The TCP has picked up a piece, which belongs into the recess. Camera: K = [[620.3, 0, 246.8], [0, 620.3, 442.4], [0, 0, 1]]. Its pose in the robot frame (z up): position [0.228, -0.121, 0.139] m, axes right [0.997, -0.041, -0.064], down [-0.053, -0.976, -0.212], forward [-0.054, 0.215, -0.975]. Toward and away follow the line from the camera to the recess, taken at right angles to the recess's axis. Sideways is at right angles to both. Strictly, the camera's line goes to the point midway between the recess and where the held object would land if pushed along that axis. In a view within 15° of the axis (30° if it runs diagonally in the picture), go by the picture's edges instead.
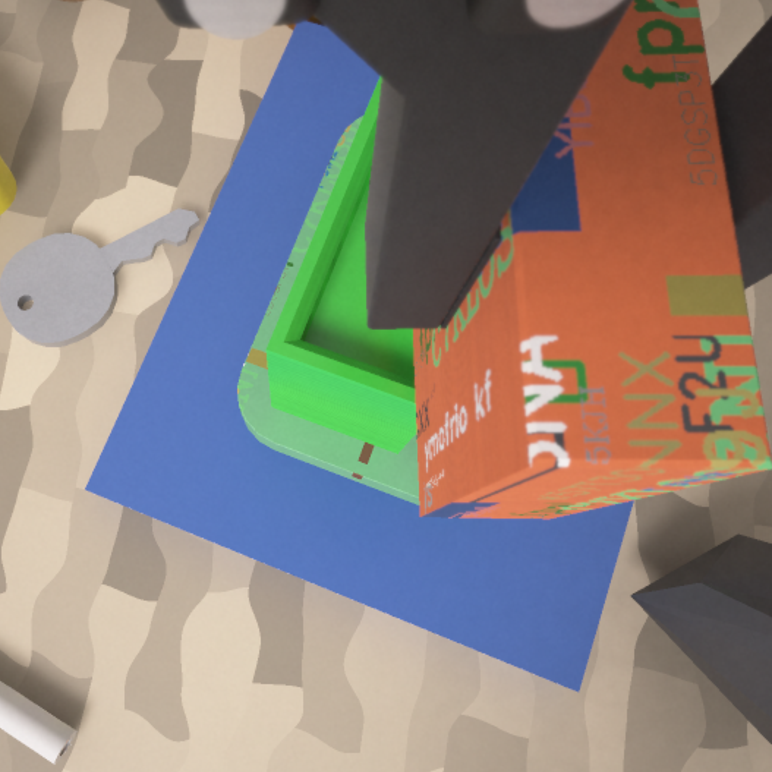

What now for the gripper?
Twist the piece 21° clockwise, as seen from its back end. Shift the piece 16.1 mm to the left and 18.6 mm further from the camera. Then push it straight in.

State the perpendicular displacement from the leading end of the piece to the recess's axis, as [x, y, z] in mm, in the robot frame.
[-4.7, 24.1, 0.0]

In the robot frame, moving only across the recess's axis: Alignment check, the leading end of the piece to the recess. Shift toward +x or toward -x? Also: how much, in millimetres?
-x, 4.7 mm

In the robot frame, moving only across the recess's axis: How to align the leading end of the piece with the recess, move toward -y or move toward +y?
+y

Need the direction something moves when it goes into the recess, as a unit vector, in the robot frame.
[0.00, 0.00, -1.00]

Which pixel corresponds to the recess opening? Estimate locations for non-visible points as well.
[419, 198]

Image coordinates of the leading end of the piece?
[472, 330]

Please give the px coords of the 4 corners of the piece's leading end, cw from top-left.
[409, 169], [516, 167], [544, 515], [422, 513]

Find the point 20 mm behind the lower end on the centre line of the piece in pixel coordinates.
[521, 264]

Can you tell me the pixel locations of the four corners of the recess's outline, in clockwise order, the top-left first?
[420, 42], [530, 72], [418, 376], [300, 334]

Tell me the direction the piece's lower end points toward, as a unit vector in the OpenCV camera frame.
[0.06, 0.21, 0.98]

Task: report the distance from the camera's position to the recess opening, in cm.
11.1 cm

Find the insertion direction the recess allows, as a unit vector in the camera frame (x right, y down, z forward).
[0.06, 0.21, 0.98]

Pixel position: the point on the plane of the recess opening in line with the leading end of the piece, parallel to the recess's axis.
[466, 337]
